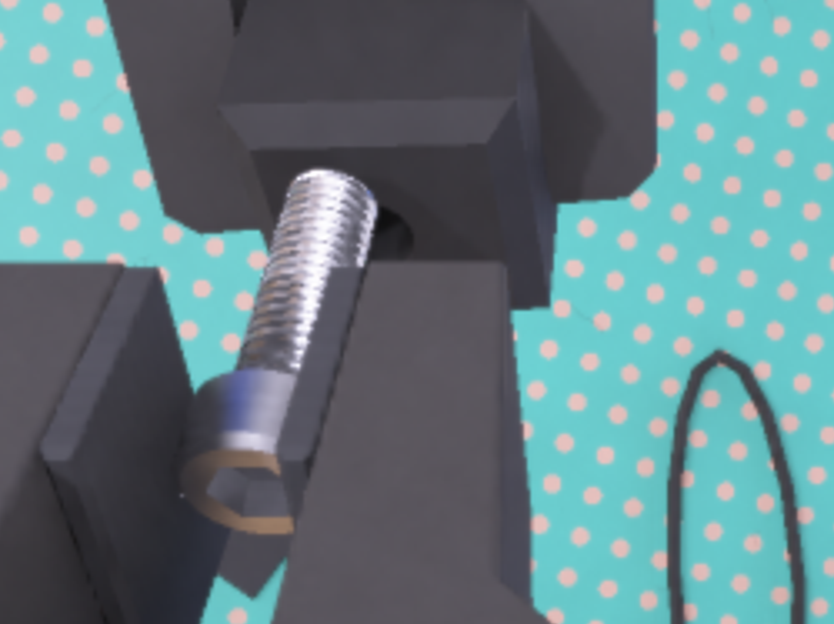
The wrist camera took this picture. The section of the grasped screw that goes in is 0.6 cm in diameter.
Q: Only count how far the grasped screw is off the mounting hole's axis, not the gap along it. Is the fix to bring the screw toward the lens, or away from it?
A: Away from the lens, 5.0 mm.
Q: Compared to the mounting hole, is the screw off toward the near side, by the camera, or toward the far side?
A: Toward the near side, 5.0 mm.
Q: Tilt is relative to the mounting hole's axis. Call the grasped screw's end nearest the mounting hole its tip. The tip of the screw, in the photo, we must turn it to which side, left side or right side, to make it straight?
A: left
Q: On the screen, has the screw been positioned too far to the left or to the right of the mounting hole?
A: It has been positioned too far to the left.
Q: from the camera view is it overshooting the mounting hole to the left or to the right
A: to the left
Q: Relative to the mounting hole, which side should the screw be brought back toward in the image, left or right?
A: Right
